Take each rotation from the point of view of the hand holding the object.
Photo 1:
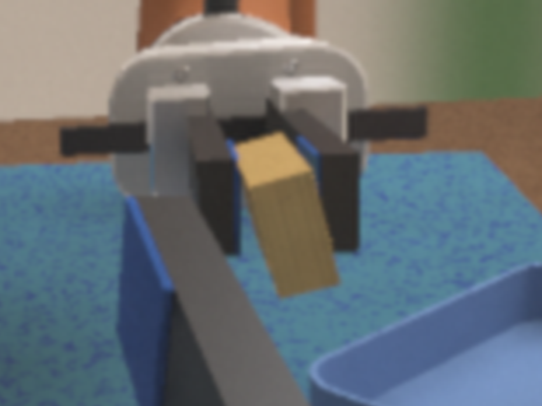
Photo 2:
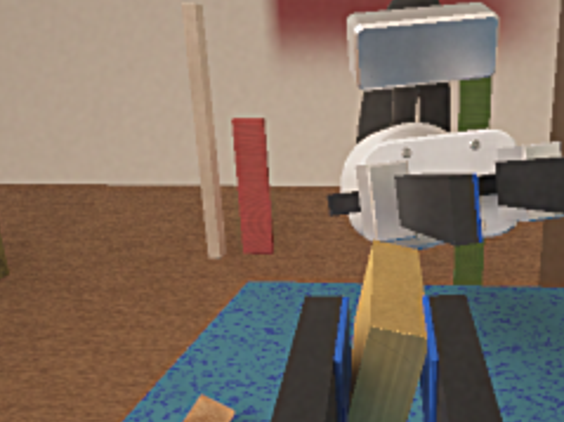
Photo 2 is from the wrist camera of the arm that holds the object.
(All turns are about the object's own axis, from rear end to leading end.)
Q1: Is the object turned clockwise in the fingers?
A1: yes
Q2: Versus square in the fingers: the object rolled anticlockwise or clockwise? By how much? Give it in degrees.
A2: 13° clockwise
